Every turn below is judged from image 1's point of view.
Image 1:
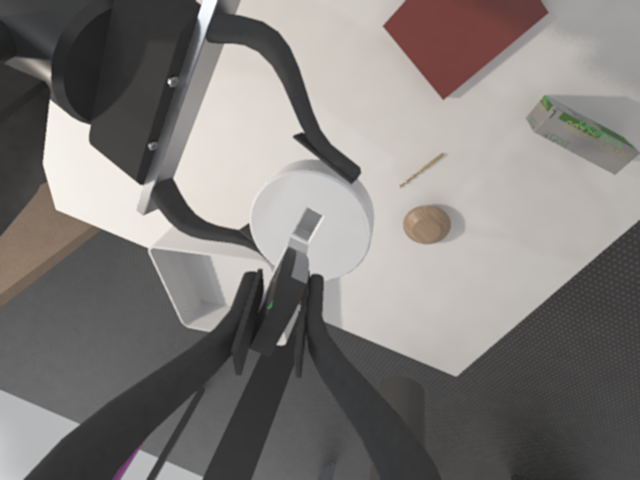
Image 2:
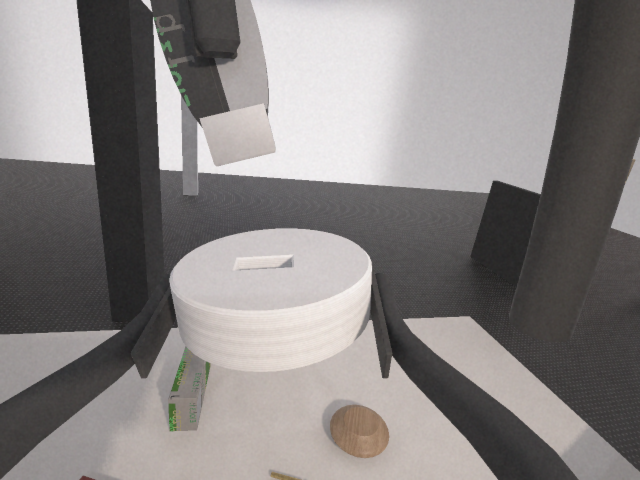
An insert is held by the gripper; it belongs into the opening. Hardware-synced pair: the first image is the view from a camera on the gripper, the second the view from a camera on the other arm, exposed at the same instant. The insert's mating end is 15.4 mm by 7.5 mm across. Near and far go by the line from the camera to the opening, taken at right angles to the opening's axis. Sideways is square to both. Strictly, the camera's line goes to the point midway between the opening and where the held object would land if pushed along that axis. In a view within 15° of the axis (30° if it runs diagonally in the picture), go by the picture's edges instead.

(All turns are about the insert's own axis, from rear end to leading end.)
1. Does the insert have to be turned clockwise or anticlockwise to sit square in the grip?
Anticlockwise
